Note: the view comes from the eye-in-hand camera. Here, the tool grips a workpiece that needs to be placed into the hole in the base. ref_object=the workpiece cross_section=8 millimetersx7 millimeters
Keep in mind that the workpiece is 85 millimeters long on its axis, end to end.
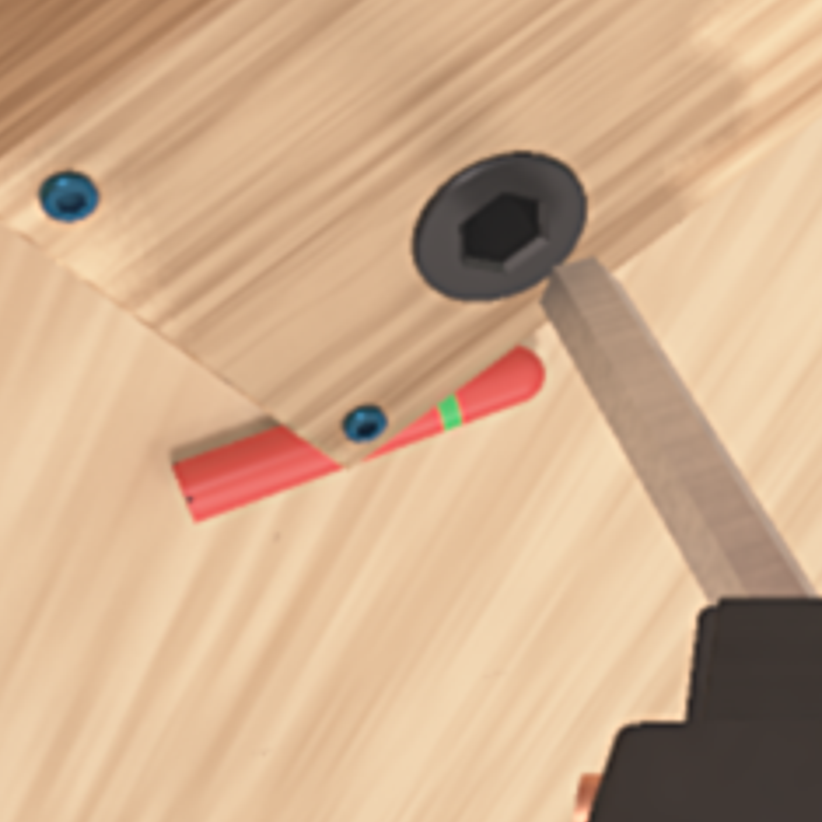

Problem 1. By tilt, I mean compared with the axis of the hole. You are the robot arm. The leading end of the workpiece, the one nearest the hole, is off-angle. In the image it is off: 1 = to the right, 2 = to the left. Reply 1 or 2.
1
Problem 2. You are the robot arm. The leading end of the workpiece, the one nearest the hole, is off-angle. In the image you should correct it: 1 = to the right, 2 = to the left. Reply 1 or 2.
2
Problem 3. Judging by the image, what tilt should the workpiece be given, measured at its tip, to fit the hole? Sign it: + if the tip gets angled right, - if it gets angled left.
-2.1°
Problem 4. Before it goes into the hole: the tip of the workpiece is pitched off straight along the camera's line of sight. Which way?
Away from the lens
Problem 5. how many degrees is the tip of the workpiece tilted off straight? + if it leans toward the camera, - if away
-10.3°
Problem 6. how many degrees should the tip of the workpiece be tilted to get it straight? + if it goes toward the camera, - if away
+10.3°
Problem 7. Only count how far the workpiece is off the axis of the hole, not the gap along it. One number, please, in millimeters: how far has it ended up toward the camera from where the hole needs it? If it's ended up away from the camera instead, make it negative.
-3.8 mm
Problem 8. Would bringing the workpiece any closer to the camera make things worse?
No
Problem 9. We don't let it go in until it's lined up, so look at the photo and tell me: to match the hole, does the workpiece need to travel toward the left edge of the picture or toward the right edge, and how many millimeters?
Toward the left edge, 2.9 mm
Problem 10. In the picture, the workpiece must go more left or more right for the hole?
More left
